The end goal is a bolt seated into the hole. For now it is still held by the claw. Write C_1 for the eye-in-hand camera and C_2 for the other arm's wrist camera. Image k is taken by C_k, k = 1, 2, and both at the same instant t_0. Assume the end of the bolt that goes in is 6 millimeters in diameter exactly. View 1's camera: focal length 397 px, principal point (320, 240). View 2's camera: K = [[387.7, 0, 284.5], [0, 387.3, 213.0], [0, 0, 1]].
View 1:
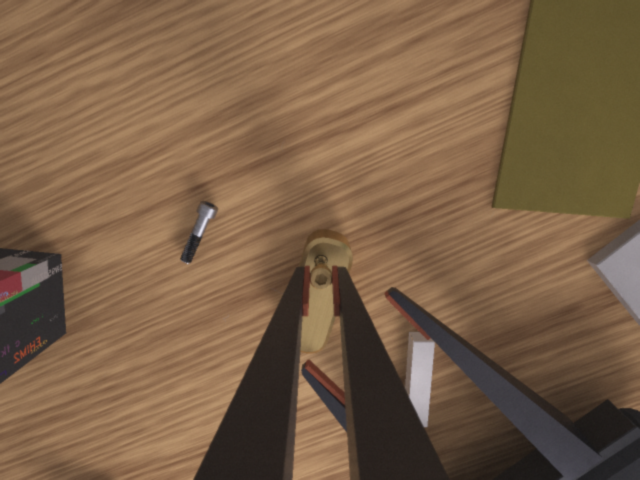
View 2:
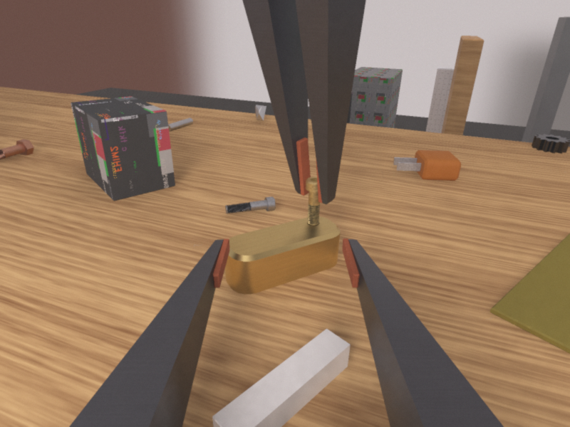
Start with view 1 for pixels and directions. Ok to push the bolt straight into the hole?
Yes. It's lined up and straight, so push it straight in.
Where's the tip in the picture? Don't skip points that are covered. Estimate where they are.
(321, 261)
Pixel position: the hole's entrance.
(321, 261)
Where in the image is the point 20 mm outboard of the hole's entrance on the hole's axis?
(321, 276)
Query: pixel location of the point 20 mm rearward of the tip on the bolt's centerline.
(321, 276)
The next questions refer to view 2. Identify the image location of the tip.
(313, 222)
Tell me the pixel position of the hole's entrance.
(313, 222)
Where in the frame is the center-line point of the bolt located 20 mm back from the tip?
(315, 186)
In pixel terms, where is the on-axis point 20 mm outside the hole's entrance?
(315, 186)
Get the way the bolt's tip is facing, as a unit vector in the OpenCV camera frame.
[-0.02, 0.89, 0.45]
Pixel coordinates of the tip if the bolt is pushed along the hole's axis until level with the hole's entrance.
(312, 223)
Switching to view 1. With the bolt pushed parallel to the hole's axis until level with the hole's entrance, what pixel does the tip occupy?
(321, 261)
